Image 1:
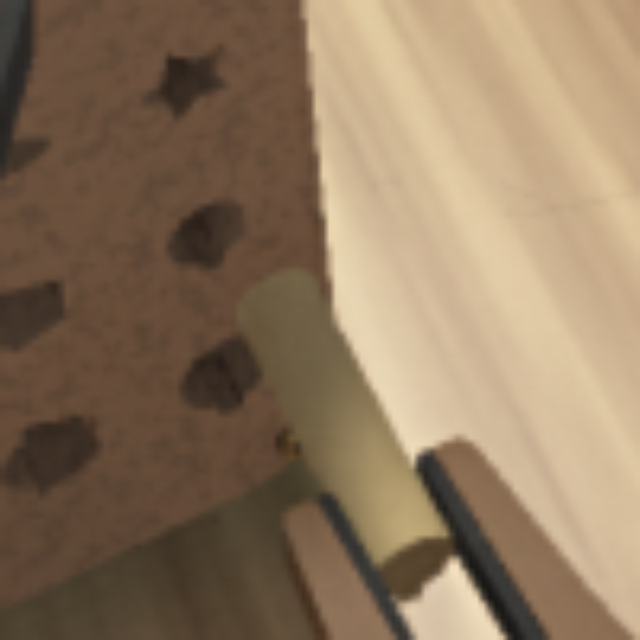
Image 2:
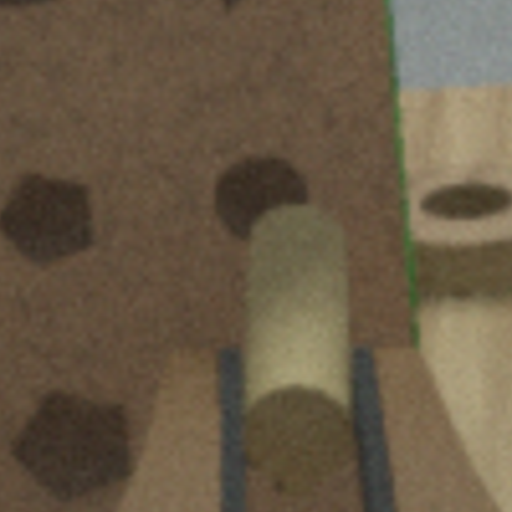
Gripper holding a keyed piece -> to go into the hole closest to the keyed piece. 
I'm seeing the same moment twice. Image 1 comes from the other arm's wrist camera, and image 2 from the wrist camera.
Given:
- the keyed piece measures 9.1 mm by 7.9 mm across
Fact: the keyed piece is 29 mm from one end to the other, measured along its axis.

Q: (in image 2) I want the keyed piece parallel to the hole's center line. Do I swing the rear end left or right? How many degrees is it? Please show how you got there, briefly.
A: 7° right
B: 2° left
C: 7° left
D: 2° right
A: Tip at [297, 248]
20 mm back along its center line: [297, 370]
If it were straight, that would be at [306, 356]
The difference has a component of 10.0 px left
At about 13.61 px/mm, that's 10.0 / 13.61 = 0.7 mm
Its rear end leans asin(0.7 / 20) = 2° that way, so its tip points right
Answer: D
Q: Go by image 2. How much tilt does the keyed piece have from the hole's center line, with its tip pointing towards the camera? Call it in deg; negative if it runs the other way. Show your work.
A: If it were straight, the keyed piece would be seen about 23° from end-on
It's seen about 26° from end-on
Its rear end leans 26 - 23 = 3° away from the camera, so its tip points towards the camera
Answer: +3
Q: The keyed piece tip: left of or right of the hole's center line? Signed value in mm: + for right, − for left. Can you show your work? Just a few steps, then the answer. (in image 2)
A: Tip at [297, 248], hole at [261, 199]
Gap along the axis ≈ 9.2 mm
Pushed straight in, it lands at [293, 205]
Its miss has a component of 31.2 px right
Scale that way ≈ 11.83 px/mm
Offset = 31.2 / 11.83 = 2.6 mm
Answer: +2.6
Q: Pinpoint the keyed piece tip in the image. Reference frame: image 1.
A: [276, 299]
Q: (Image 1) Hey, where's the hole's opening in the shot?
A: [207, 233]
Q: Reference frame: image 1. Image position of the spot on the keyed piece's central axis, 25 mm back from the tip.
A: [392, 526]
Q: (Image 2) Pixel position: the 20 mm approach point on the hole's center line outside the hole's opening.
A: [267, 298]
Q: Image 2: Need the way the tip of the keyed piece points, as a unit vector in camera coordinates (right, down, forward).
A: [0.02, -0.29, 0.96]
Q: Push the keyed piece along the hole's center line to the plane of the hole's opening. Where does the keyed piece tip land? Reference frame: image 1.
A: [233, 227]
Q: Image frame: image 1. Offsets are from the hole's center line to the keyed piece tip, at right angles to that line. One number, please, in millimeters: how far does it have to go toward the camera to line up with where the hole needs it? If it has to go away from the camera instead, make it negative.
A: +1.3 mm
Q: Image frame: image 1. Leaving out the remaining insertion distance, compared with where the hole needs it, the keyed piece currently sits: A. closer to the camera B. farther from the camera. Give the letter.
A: B
